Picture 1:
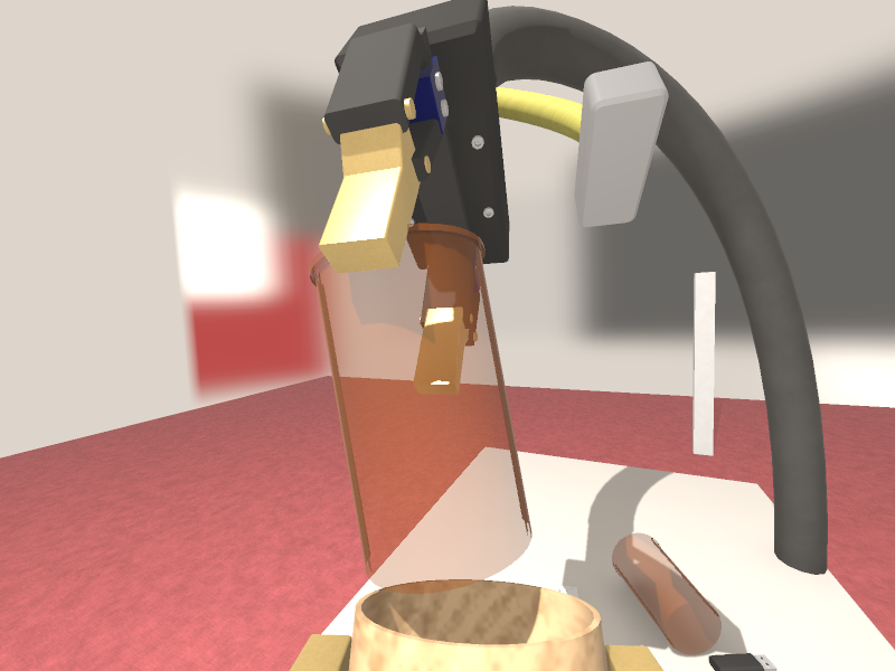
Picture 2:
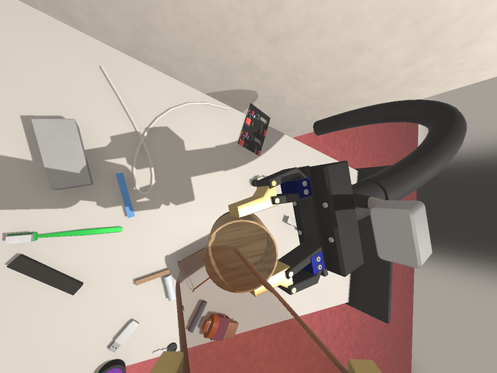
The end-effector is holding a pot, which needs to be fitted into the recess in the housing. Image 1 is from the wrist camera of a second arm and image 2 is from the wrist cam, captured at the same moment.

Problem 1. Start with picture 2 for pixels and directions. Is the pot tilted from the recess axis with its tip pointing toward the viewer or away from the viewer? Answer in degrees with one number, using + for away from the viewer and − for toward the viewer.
-8

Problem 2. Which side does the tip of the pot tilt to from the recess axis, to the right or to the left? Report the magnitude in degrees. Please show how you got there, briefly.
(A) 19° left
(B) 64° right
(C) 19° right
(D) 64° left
Tip at (214, 279)
50 mm back along its center line: (244, 346)
If it were straight, that would be at (206, 341)
The difference has a component of 37.8 px to the right
At about 2.3 px/mm, that's 37.8 / 2.3 = 16.4 mm
Its rear end leans asin(16.4 / 50) = 19° that way, so its tip points to the left
Answer: A

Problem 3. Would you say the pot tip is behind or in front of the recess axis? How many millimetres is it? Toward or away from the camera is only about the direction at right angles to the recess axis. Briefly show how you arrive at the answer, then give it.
Picture 2: tip at (214, 279), recess at (241, 256)
Picture 1: tip at (449, 542), recess at (474, 603)
Let g be the gap along the axis, d the offset away from picture 2's camera, and s the offset to the right in picture 2
s ≈ -19.2 mm
In picture 2 it looks 11.2 mm out along the axis: 0.39 g + 0.91 d + 0.15 s = 11.2
In picture 1 it looks 14.5 mm out along the axis: 0.98 g + 0.03 d - 0.21 s = 14.5
Solving: g = 10.3 mm, d = 11.0 mm
Answer: 11.0 mm behind

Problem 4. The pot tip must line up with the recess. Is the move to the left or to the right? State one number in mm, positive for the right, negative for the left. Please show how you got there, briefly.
Tip at (214, 279), recess at (241, 256)
Gap along the axis ≈ 10.5 mm
Pushed straight in, it lands at (215, 272)
Its miss has a component of 26.0 px to the left
Scale that way ≈ 1.35 px/mm
Offset = 26.0 / 1.35 = 19.3 mm
Answer: +19.3
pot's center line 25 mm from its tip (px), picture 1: (434, 459)
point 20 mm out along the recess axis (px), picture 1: (473, 509)
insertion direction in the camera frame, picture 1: [-0.02, 0.90, -0.43]
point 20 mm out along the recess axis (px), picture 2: (243, 269)
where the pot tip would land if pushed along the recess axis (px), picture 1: (448, 583)

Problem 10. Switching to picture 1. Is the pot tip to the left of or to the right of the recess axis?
left

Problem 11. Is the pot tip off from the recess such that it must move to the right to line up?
yes
